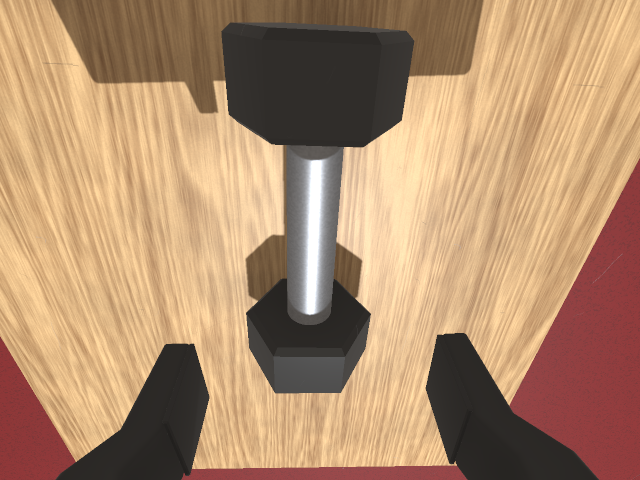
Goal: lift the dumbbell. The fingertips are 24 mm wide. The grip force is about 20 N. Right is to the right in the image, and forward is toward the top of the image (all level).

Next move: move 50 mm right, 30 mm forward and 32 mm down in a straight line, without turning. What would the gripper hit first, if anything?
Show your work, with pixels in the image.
Path of the gripper's tip: (317, 366) to (467, 221)
Height above the table: 109 mm to 77 mm
Nothing is in the way.
Answer: Nothing
